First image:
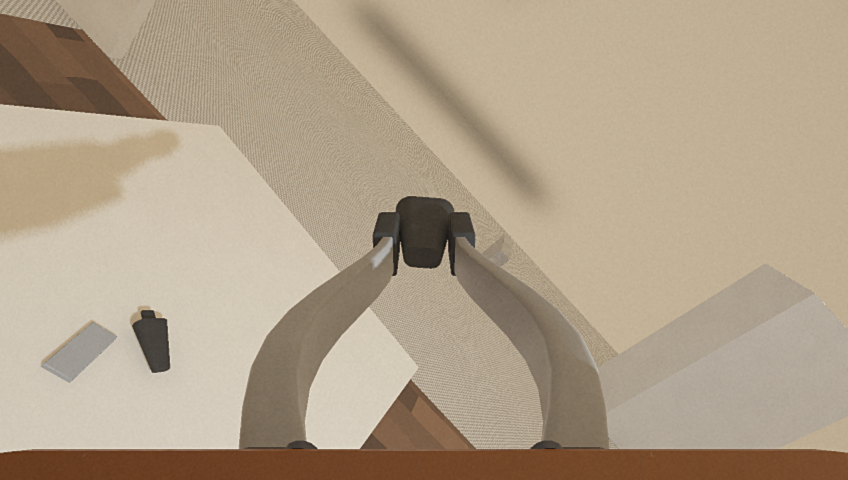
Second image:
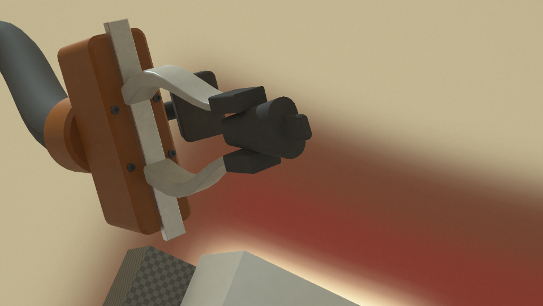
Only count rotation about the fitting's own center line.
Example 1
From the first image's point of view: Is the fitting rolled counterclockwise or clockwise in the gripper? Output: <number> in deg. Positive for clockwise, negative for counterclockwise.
4
